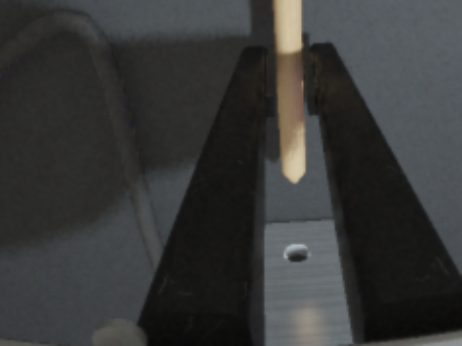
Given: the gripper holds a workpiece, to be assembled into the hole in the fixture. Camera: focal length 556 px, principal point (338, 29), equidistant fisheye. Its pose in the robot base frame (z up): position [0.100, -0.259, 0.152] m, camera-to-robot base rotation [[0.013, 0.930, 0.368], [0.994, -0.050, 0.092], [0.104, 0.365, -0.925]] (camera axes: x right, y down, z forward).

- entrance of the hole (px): (297, 252)
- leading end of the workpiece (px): (294, 180)
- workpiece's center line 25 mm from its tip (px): (291, 110)
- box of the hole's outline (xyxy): [285, 245, 308, 260]
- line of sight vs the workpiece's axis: 51°
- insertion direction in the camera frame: [0.01, 0.93, 0.37]
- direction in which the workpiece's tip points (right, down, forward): [0.00, 0.92, 0.39]
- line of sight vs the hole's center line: 45°
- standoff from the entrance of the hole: 30 mm
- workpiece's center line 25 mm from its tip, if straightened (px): (289, 109)
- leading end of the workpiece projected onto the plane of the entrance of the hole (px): (299, 250)
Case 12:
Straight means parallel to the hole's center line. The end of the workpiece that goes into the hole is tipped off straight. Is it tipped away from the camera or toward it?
away
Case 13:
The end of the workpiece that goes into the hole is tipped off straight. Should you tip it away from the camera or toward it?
toward
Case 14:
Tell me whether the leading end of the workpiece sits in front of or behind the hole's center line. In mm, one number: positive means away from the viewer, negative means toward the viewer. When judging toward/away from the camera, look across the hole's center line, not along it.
1
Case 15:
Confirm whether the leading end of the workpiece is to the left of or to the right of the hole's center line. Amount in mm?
1 mm right
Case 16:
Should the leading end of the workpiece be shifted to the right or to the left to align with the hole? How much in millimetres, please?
1 mm left
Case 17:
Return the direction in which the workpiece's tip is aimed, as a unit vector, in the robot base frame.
[1.00, -0.02, -0.03]
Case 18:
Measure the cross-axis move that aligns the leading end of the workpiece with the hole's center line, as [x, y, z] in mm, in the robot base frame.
[0.0, -0.8, 1.3]
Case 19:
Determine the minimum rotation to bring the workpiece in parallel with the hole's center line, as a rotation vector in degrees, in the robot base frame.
[0, -2, 1]
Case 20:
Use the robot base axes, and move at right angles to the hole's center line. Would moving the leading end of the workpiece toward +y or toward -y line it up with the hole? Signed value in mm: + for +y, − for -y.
-1
